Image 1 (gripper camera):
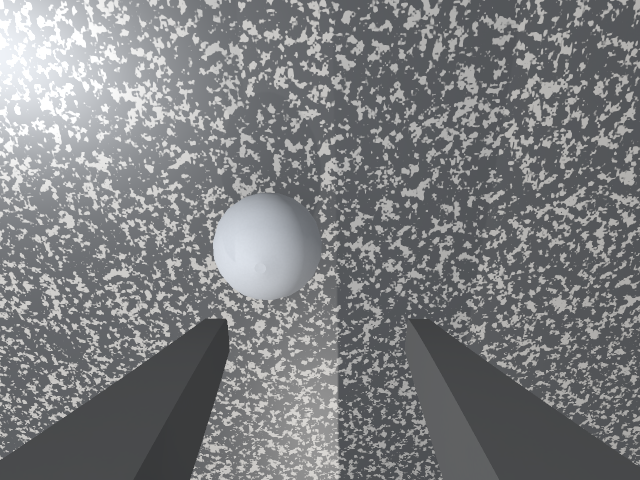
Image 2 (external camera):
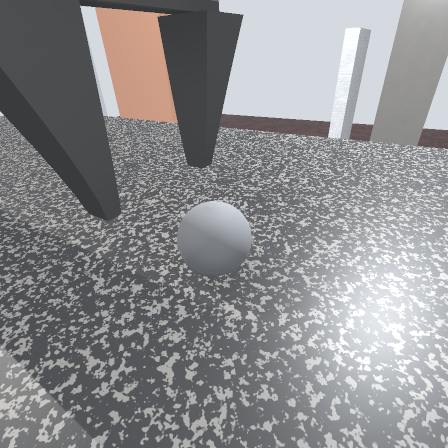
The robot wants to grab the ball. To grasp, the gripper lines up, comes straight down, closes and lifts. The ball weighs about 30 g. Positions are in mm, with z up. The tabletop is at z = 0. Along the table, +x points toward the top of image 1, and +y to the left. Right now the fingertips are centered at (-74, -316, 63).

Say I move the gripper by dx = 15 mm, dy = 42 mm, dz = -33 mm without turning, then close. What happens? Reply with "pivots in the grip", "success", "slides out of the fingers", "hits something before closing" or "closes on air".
hits something before closing

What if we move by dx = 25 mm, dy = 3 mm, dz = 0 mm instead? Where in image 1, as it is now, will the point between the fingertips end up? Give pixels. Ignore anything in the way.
(307, 266)

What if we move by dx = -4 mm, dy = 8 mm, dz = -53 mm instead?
(301, 276)

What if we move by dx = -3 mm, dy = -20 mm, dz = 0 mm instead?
(376, 340)

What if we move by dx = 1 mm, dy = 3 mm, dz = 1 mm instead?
(309, 334)

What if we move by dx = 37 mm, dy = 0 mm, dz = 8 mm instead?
(317, 238)

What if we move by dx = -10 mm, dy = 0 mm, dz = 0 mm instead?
(317, 358)

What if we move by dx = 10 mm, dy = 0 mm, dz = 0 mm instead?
(317, 307)
